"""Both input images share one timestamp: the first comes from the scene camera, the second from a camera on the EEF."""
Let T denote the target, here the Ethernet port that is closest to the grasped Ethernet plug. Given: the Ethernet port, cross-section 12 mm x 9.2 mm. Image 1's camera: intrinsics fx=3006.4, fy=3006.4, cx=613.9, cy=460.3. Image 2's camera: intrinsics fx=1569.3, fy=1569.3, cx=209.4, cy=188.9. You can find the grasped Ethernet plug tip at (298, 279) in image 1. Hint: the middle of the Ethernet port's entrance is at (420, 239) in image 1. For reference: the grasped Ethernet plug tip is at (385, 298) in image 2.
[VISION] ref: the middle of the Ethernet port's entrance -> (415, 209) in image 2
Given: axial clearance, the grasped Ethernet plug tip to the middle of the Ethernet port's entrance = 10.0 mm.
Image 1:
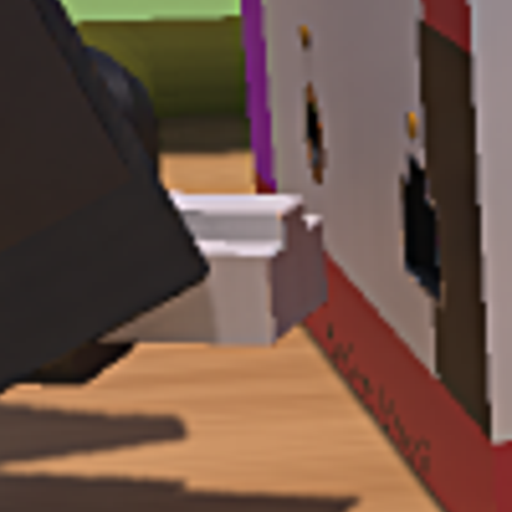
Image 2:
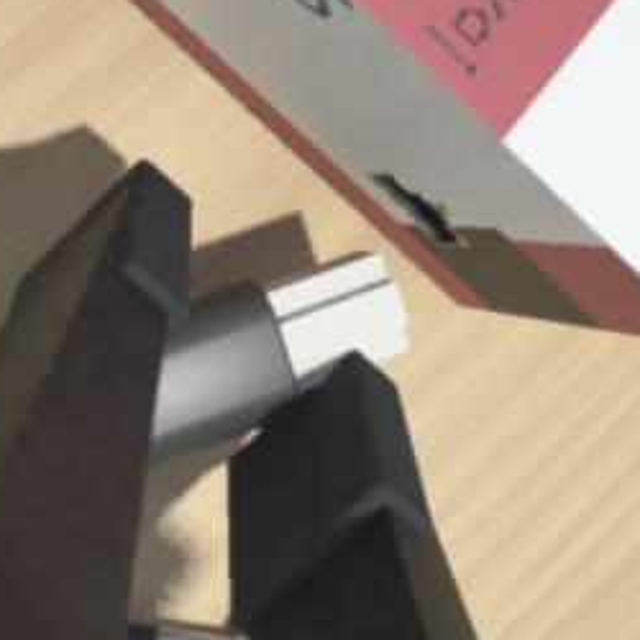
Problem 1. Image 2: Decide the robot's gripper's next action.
Swing the grasped Ethernet plug's rear end 29 degrees to the right and 11 degrees further from the camera, pivoting on its tip. Move the grasped Ethernet plug 0.0037 m to the left and 0.0023 m nearer to the camera. Then push it straight in.
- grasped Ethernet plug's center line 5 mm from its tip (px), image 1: (233, 277)
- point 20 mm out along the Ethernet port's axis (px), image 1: (149, 267)
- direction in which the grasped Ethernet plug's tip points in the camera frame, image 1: [0.97, 0.04, -0.25]
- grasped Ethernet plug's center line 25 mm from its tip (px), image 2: (186, 372)
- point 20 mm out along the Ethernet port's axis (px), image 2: (307, 343)
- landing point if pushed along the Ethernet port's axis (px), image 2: (437, 232)
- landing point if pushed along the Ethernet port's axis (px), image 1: (434, 265)
